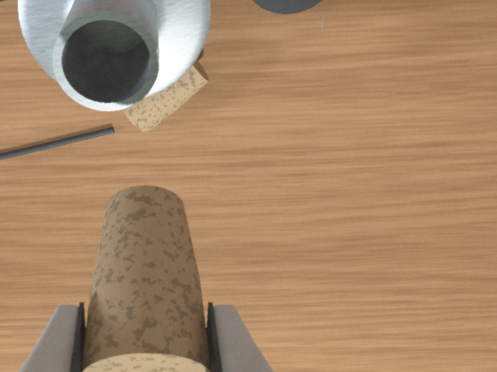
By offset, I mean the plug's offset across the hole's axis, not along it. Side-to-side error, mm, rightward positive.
12.9 mm
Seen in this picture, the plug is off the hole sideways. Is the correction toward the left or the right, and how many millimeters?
Toward the left, 12.9 mm
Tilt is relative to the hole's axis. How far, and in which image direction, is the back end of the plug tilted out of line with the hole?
2° to the right
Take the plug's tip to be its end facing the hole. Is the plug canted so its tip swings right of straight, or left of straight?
Left
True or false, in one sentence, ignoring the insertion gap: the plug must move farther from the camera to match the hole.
False, it must not move farther from the camera.
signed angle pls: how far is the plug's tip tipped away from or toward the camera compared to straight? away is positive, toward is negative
-17°
